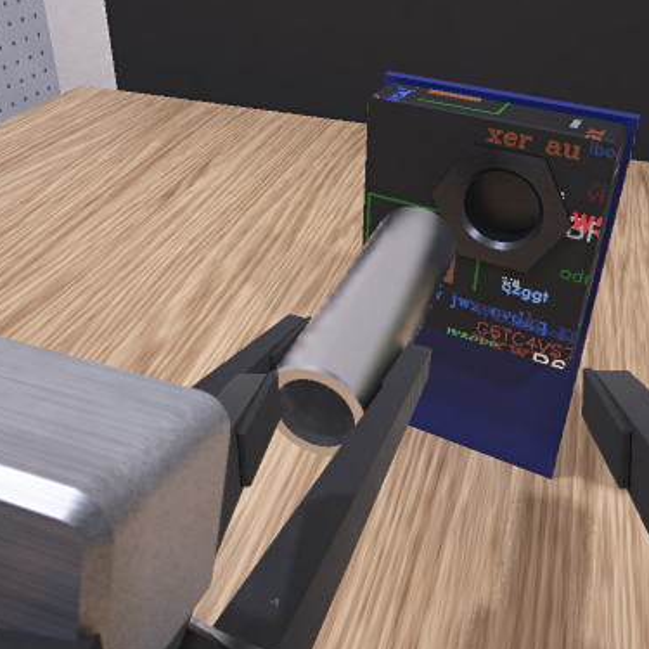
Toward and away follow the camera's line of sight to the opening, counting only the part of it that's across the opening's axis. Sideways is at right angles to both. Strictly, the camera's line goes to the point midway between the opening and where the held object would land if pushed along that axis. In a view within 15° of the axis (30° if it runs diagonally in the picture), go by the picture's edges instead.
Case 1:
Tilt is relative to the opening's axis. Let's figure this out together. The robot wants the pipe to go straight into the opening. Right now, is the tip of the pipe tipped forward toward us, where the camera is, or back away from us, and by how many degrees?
Back away from us, 4 degrees.

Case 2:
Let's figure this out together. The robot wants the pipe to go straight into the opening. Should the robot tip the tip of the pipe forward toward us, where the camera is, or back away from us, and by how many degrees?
Forward toward us, 4 degrees.

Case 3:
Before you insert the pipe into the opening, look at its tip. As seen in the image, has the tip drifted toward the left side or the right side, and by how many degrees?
The left side, 6 degrees

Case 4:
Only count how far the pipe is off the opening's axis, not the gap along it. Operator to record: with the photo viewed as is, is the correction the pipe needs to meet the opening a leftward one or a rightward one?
Rightward
